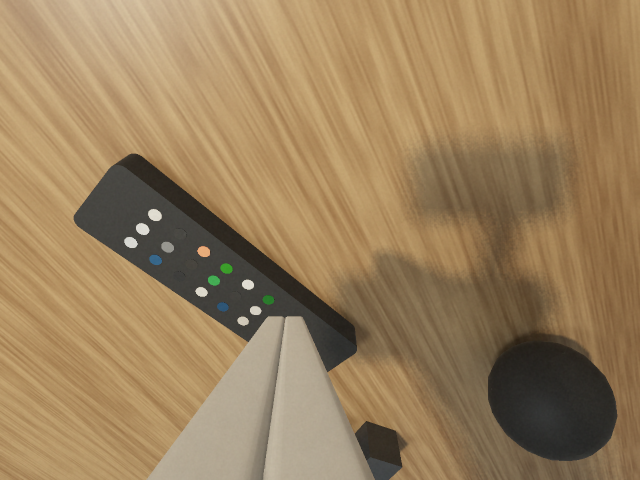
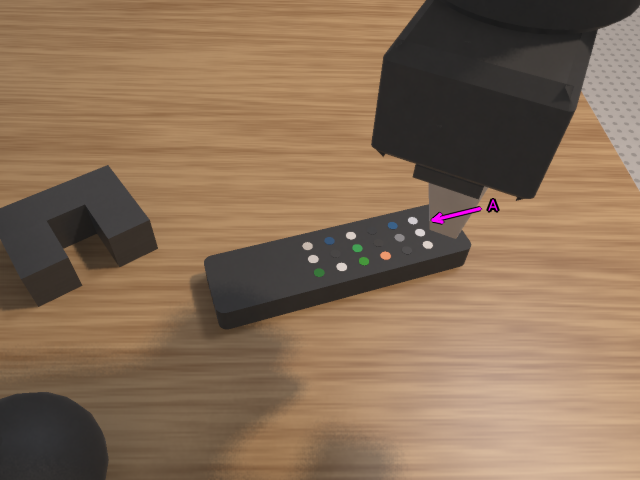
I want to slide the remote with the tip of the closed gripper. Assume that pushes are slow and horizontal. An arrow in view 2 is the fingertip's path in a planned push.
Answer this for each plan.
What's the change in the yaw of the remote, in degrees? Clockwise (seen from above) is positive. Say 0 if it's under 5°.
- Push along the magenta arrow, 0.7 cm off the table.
0
